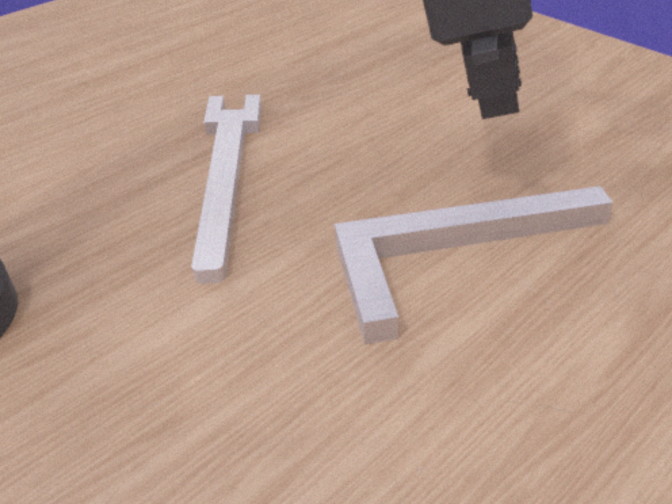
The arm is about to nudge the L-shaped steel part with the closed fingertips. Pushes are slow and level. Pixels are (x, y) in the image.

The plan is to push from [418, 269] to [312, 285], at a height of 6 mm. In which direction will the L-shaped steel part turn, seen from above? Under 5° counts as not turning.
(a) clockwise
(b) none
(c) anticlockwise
a
